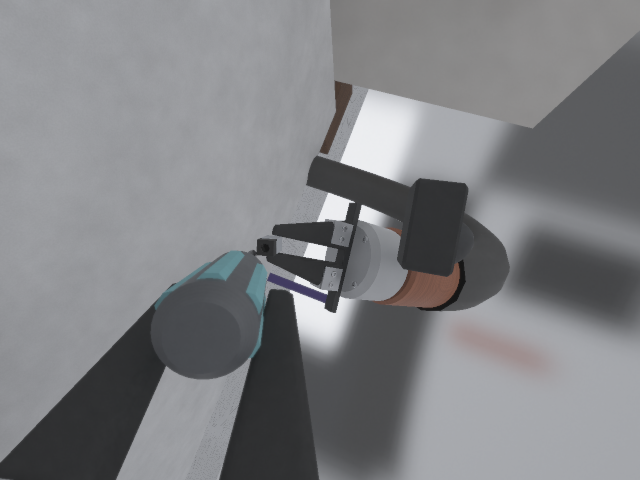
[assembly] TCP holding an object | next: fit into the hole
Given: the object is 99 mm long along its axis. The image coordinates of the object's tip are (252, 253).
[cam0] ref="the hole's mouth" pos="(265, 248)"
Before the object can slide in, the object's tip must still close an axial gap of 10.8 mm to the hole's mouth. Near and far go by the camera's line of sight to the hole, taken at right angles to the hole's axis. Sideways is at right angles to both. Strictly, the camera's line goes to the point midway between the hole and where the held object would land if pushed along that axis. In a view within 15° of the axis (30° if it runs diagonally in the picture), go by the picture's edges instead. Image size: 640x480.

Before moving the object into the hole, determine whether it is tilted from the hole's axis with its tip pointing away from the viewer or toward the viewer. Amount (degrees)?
12 degrees away
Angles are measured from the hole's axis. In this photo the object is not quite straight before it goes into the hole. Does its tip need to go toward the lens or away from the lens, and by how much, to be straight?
Toward the lens, 12°
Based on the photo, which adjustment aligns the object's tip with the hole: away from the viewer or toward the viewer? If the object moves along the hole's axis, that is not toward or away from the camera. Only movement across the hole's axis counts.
Toward
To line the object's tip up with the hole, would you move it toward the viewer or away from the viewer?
Toward
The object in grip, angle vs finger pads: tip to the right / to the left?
Left
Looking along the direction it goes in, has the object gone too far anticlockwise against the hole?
Yes
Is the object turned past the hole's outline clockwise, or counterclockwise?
counterclockwise
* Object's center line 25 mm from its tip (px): (247, 262)
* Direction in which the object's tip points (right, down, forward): [-0.16, -0.10, 0.98]
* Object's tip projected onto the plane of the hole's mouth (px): (258, 250)
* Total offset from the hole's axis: 4 mm
